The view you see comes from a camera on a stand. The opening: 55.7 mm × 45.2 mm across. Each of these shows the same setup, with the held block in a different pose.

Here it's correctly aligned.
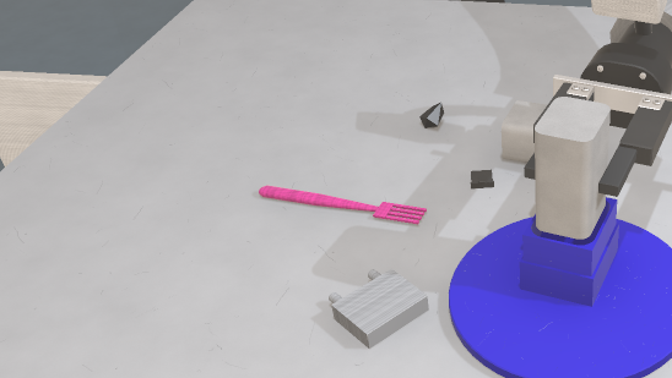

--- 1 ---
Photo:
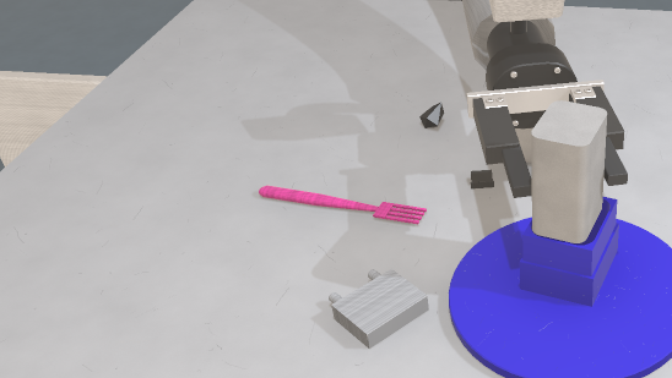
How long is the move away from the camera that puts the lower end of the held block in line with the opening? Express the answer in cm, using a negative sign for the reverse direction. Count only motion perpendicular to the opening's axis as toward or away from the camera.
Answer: 0.16
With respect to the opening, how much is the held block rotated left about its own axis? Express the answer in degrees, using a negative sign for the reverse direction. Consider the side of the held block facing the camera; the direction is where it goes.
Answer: 0
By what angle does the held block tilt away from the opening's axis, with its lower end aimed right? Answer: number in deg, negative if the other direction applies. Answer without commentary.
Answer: 0
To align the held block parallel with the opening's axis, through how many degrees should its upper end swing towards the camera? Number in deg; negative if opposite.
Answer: 0
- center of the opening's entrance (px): (571, 216)
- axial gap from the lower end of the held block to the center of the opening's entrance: 0.03 cm

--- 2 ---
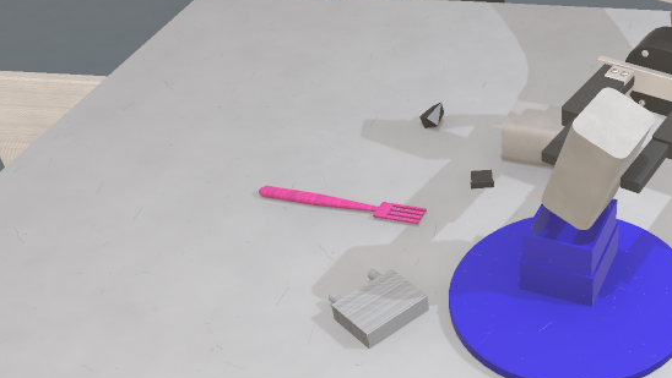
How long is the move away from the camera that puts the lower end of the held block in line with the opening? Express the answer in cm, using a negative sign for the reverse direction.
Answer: 0.17
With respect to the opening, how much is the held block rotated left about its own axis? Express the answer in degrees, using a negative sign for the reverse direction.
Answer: 10
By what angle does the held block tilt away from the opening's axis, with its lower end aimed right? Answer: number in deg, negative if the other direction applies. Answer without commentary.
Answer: -15
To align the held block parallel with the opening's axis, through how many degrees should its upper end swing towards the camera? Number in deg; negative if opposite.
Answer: -16
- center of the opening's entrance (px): (571, 216)
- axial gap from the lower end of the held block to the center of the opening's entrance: 1.98 cm

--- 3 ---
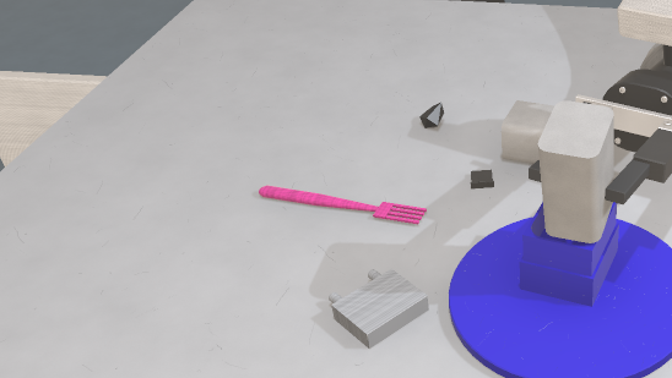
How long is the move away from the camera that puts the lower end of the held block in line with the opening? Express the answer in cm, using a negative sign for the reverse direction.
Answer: 0.48
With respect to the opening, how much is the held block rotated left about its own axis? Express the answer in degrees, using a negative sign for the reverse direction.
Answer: -3
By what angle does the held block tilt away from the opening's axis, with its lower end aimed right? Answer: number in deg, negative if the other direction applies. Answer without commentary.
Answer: 3
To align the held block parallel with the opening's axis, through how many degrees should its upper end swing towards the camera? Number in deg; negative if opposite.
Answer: -9
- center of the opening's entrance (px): (571, 216)
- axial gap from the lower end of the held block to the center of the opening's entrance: 0.68 cm

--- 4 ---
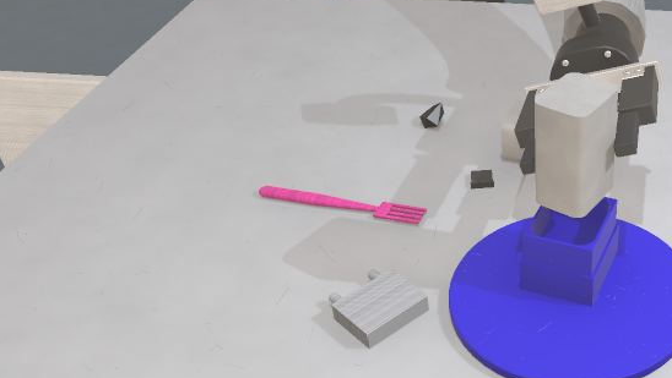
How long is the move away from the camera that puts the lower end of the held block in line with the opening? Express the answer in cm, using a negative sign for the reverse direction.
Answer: -0.38
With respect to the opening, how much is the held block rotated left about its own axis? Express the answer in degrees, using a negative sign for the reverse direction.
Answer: 13
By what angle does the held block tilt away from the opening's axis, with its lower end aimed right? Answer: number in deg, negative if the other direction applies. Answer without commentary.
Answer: 0
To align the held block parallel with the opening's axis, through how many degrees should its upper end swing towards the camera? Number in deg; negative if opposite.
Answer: 0
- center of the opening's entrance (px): (571, 216)
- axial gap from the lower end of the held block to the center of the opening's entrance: 1.81 cm

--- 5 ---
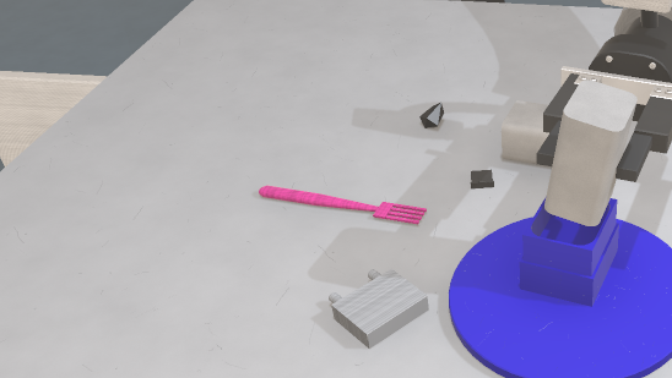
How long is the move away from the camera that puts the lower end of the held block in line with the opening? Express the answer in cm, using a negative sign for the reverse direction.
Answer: 0.09
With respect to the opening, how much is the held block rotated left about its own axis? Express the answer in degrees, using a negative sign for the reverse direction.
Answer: -2
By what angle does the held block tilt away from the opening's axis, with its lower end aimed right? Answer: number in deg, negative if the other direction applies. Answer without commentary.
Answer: -9
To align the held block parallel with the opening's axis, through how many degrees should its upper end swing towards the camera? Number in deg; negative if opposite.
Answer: -3
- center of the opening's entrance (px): (571, 216)
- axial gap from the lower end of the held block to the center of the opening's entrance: 1.64 cm
